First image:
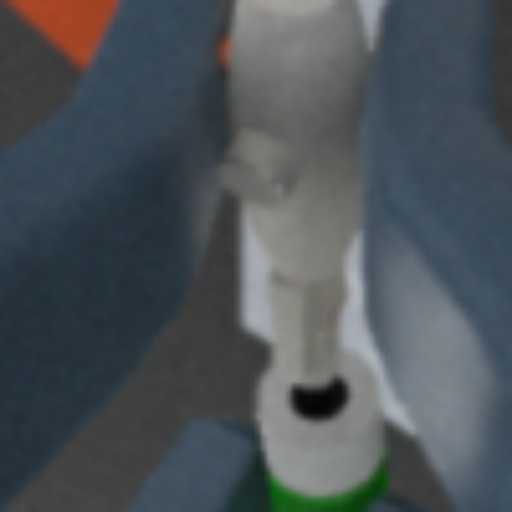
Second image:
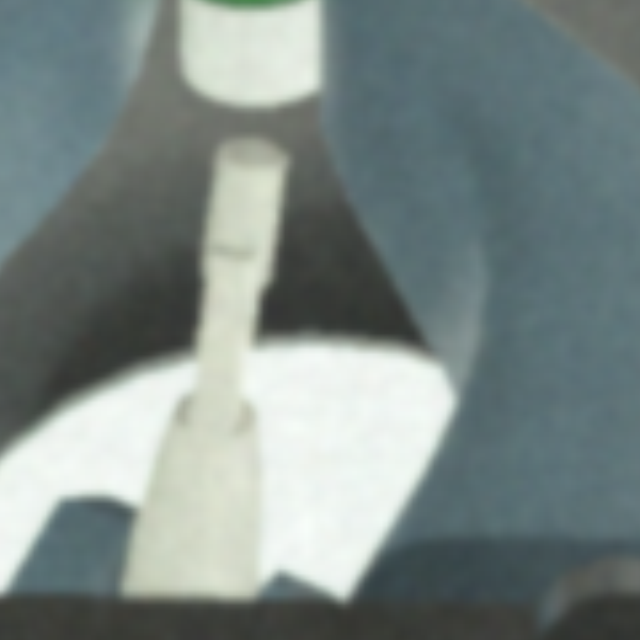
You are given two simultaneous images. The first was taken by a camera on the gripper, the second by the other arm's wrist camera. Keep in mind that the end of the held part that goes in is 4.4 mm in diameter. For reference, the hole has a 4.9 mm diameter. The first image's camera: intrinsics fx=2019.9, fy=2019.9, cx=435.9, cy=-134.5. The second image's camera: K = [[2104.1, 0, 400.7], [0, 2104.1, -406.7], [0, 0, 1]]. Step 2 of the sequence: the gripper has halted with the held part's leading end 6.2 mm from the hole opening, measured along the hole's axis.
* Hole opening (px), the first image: x=319, y=395
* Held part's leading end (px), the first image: x=312, y=362
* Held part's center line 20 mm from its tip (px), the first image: x=307, y=239
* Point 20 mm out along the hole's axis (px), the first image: x=300, y=238
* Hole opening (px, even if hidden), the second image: x=259, y=62
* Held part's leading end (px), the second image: x=251, y=153
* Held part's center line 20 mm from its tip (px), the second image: x=214, y=424
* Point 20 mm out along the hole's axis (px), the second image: x=264, y=317
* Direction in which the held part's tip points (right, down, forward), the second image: [0.14, -0.97, -0.20]
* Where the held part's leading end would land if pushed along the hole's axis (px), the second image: x=250, y=70
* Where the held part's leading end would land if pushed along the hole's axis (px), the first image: x=318, y=408

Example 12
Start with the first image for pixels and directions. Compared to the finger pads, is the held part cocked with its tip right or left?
Left

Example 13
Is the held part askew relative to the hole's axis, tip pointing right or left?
Left

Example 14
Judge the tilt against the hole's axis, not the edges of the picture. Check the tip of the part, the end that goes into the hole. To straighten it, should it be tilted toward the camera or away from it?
Toward the camera

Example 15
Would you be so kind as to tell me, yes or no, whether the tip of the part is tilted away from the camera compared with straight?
Yes

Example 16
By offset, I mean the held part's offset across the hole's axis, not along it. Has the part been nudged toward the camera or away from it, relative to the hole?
Toward it

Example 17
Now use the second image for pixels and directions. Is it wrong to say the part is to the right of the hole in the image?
Yes

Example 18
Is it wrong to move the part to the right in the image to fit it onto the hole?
No
